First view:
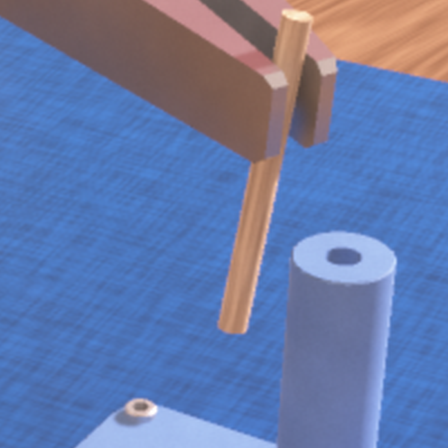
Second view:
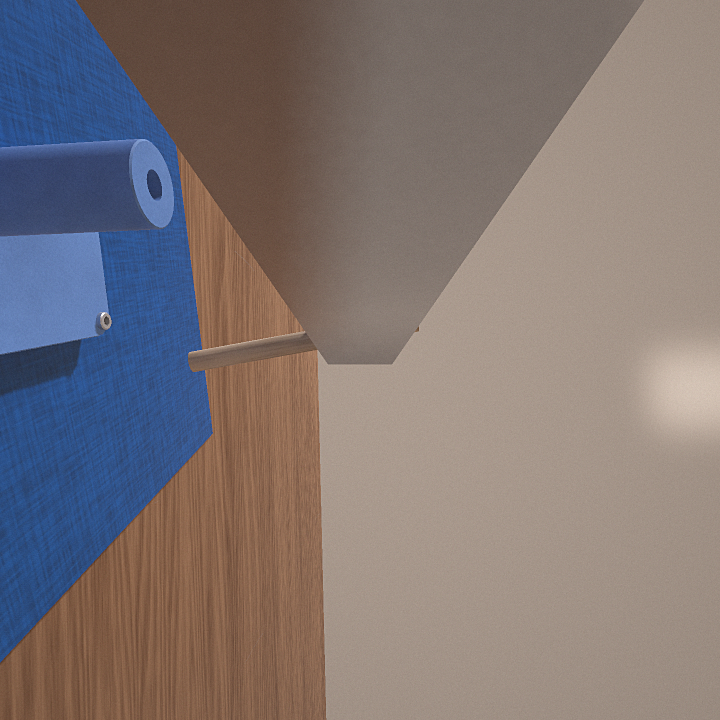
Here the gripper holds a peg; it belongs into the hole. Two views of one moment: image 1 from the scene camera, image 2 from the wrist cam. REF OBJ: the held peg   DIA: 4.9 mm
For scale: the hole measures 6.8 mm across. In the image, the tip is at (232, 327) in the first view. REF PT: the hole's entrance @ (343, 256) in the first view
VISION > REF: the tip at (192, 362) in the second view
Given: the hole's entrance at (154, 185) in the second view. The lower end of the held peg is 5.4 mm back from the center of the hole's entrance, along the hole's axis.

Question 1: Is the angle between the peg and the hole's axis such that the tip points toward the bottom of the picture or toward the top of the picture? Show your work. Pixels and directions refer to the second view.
Tip at (192, 362)
20 mm back along its center line: (274, 347)
If it were straight, that would be at (274, 360)
The difference has a component of 11.6 px toward the top of the picture
At about 4.15 px/mm, that's 11.6 / 4.15 = 2.8 mm
Its back end leans asin(2.8 / 20) = 8° that way, so its tip points toward the bottom of the picture
=> Down
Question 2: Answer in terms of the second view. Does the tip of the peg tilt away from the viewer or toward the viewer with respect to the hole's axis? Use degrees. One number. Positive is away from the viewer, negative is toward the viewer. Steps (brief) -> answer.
Tip at (192, 362)
20 mm back along its center line: (274, 347)
If it were straight, that would be at (274, 360)
The difference has a component of 2.2 px away from the viewer
At about 1.3 px/mm, that's 2.2 / 1.3 = 1.7 mm
Its back end leans asin(1.7 / 20) = 5° that way, so its tip points toward the viewer
=> -5
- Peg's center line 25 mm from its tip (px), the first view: (260, 190)
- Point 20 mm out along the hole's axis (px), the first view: (352, 156)
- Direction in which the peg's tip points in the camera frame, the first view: [-0.15, 0.81, 0.56]
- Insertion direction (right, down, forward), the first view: [0.00, 0.77, 0.63]
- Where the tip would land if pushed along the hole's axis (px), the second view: (170, 362)
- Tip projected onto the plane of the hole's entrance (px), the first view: (230, 354)
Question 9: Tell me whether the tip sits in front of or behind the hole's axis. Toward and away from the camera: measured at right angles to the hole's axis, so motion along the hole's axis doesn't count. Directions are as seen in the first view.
In front
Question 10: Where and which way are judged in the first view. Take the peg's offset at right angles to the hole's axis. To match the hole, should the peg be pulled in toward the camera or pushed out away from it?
Pushed out
